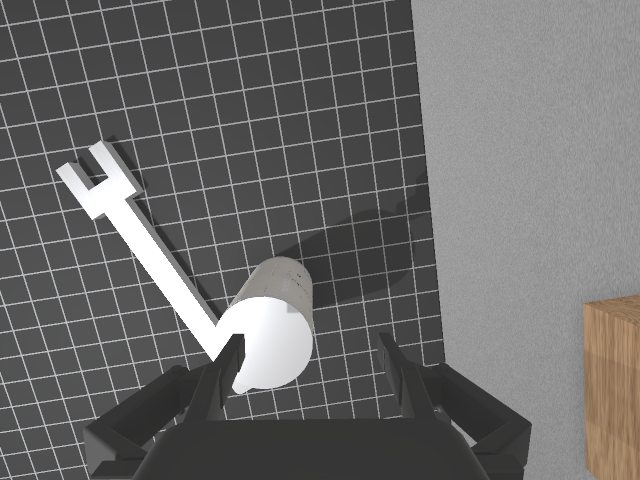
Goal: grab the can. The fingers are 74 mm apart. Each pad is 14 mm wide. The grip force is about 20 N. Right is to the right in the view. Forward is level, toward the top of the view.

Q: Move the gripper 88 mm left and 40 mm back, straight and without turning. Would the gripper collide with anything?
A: No

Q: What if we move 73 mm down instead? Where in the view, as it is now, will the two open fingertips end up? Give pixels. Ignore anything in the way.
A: [264, 299] and [358, 299]
